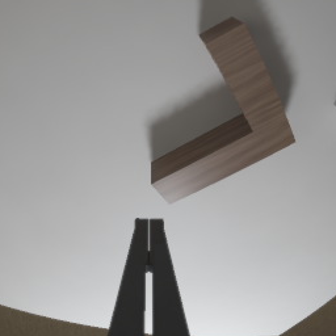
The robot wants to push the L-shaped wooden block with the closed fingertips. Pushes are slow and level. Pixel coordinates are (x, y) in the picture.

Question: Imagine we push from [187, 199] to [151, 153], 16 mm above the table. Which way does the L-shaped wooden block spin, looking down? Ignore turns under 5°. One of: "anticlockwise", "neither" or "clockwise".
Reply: clockwise
